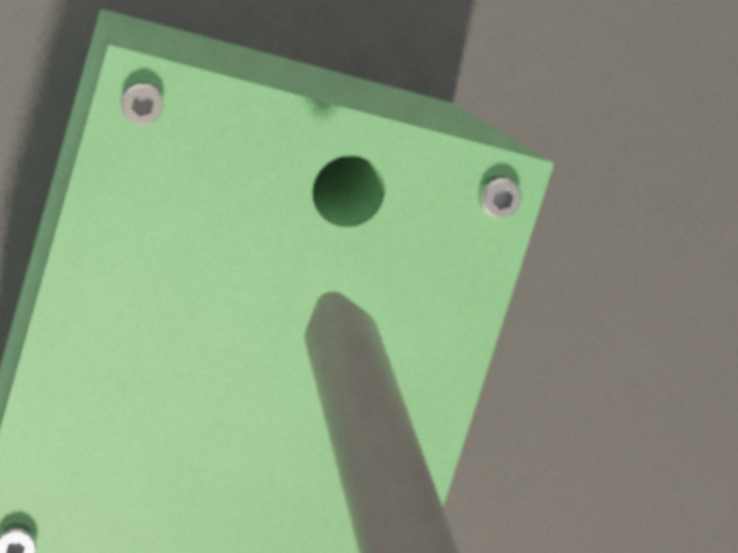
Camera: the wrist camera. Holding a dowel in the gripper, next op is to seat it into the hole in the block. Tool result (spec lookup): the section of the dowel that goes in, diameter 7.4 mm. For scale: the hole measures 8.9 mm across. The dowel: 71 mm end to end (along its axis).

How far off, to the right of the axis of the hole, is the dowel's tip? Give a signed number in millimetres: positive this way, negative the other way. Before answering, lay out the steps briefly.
Tip at (331, 304), hole at (348, 191)
Gap along the axis ≈ 14.1 mm
Pushed straight in, it lands at (299, 250)
Its miss has a component of 48.4 px left
Scale that way ≈ 8.3 px/mm
Offset = 48.4 / 8.3 = 5.8 mm
Answer: -5.8

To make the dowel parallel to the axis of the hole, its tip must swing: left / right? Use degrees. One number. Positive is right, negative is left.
-3

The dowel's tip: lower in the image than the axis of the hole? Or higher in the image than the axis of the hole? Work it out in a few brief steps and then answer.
Tip at (331, 304), hole at (348, 191)
Gap along the axis ≈ 14.1 mm
Pushed straight in, it lands at (299, 250)
Its miss has a component of 57.9 px toward the bottom of the picture
Scale that way ≈ 8.16 px/mm
Offset = 57.9 / 8.16 = 7.1 mm
Answer: Lower

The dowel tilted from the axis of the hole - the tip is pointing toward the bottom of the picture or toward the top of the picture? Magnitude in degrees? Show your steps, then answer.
Tip at (331, 304)
20 mm back along its center line: (382, 470)
If it were straight, that would be at (398, 414)
The difference has a component of 61.5 px toward the bottom of the picture
At about 11.34 px/mm, that's 61.5 / 11.34 = 5.4 mm
Its back end leans asin(5.4 / 20) = 16° that way, so its tip points toward the top of the picture
Answer: Up, 16°
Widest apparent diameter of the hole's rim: 75 px
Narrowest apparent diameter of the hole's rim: 71 px
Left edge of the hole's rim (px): (311, 192)
